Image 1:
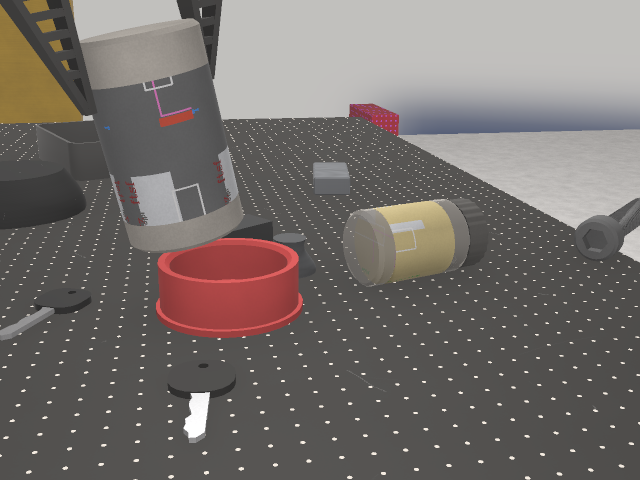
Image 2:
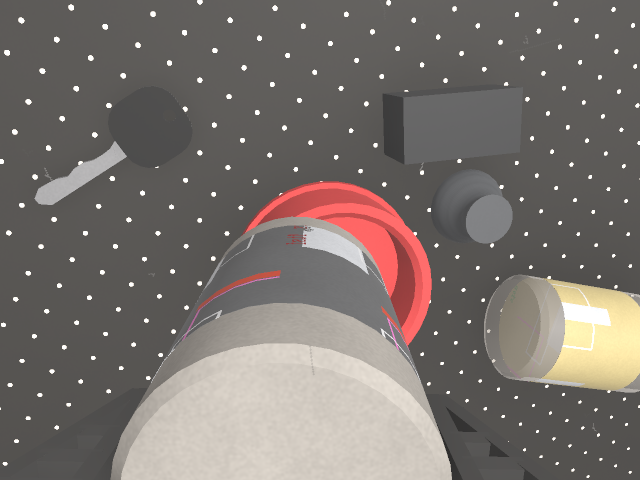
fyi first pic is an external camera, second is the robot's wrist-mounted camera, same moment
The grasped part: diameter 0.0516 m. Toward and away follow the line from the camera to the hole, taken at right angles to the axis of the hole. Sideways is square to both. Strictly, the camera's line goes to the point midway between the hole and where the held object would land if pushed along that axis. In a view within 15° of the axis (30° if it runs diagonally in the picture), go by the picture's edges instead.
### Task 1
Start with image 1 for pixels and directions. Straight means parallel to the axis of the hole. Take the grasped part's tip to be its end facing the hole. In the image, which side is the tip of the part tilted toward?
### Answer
Right
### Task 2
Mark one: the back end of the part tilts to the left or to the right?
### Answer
left
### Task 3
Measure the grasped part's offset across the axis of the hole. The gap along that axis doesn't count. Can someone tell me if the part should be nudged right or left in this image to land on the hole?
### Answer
It should be nudged right.
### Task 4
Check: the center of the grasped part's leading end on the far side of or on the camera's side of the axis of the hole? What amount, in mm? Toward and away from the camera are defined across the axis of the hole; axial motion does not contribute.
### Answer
Camera's side, 3.0 mm
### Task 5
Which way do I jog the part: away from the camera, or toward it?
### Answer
away
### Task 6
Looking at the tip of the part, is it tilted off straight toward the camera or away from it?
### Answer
Away
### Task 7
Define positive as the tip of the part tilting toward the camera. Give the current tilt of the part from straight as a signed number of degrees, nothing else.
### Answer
-3.0
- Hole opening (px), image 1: (228, 258)
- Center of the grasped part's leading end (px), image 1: (188, 230)
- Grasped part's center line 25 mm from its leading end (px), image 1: (174, 178)
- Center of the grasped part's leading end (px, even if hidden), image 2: (298, 299)
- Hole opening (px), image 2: (340, 297)
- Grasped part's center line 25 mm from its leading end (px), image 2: (295, 333)
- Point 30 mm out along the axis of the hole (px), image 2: (364, 339)
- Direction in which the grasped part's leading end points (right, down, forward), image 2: [-0.01, -0.25, 0.97]
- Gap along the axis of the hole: 14.9 mm
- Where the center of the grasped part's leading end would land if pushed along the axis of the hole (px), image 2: (290, 281)
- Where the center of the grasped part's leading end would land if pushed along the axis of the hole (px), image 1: (189, 262)
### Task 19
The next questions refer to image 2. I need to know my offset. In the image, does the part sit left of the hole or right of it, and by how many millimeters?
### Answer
Left of it, 12.2 mm
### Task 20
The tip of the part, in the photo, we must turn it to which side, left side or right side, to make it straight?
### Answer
left
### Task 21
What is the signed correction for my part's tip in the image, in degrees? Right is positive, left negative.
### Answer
-8.5°
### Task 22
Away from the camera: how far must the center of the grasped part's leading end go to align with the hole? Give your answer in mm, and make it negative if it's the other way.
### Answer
+13.4
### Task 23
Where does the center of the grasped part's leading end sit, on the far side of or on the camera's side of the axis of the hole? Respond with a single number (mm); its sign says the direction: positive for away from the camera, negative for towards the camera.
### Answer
-13.4
